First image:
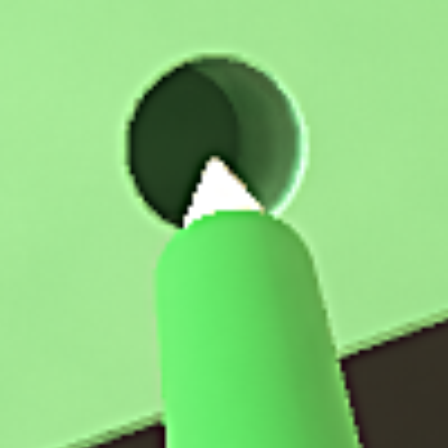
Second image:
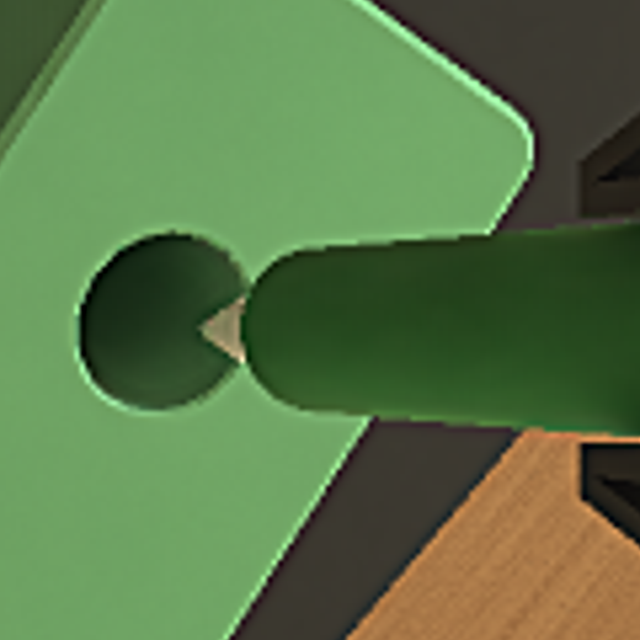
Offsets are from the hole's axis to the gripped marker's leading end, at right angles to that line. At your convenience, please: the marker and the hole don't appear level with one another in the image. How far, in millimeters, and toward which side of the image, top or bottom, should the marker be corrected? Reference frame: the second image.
Toward the bottom, 2.3 mm
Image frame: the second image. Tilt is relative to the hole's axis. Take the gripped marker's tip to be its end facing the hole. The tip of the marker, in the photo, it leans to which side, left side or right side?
right
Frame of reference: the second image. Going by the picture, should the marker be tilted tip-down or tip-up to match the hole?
tip-up
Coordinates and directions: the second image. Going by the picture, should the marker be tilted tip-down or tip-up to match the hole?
tip-up
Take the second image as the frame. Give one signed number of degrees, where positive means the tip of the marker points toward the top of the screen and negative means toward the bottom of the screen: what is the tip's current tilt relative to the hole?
-17
